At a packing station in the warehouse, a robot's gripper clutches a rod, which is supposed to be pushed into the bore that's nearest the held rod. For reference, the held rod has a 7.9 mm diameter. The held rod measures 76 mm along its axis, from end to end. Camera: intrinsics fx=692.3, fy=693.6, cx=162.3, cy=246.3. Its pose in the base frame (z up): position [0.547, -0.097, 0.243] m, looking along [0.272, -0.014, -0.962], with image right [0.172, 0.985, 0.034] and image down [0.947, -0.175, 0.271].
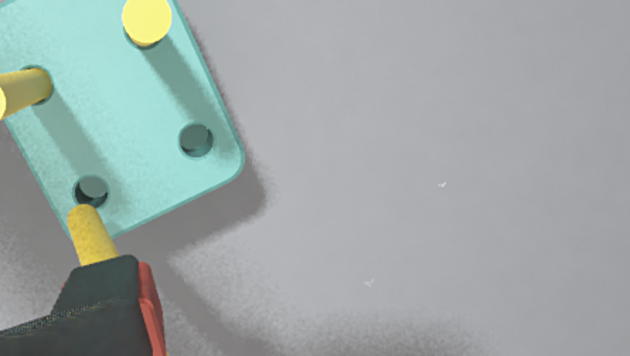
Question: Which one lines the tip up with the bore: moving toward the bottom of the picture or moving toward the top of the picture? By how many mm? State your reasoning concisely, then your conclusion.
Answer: Tip at (83, 220), bore at (91, 193)
Gap along the axis ≈ 16.5 mm
Pushed straight in, it lands at (88, 205)
Its miss has a component of 12.2 px toward the bottom of the picture
Scale that way ≈ 3.74 px/mm
Offset = 12.2 / 3.74 = 3.3 mm
Answer: Up, 3.3 mm

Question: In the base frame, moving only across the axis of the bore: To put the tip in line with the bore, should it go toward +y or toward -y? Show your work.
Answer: Move to the right ≈ 0.9 mm, along [0.17, 0.99, 0.00]
Move toward the bottom of the picture ≈ -3.3 mm, along [0.99, -0.17, 0.00]
y: 0.9 × 0.99 + -3.3 × -0.17 = 1.5 mm
Answer: +y

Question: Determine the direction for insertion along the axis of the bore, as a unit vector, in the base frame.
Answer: [0.00, 0.00, -1.00]

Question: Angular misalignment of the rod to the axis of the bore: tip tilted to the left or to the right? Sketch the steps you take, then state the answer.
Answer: Tip at (83, 220)
20 mm back along its center line: (95, 248)
If it were straight, that would be at (76, 242)
The difference has a component of 18.4 px to the right
At about 4.7 px/mm, that's 18.4 / 4.7 = 3.9 mm
Its tail end leans asin(3.9 / 20) = 11° that way, so its tip points to the left
Answer: Left

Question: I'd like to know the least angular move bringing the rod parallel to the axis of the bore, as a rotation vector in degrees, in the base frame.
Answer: [10, -6, 0]

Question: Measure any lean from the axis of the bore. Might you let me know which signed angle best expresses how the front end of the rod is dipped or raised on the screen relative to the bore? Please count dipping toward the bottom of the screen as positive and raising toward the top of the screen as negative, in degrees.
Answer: -4°

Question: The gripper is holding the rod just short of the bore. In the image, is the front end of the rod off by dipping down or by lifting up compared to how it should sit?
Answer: up

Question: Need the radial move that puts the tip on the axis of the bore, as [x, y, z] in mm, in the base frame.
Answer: [-3.1, 1.4, 0.0]

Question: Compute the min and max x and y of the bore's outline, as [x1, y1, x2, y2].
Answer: [74, 176, 107, 209]

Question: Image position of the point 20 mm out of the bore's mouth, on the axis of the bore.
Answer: (85, 210)

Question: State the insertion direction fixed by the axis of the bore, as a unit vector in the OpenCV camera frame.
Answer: [-0.03, -0.27, 0.96]

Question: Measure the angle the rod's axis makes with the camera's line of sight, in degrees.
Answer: 19 degrees

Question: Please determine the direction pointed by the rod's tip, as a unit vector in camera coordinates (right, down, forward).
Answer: [-0.23, -0.33, 0.91]
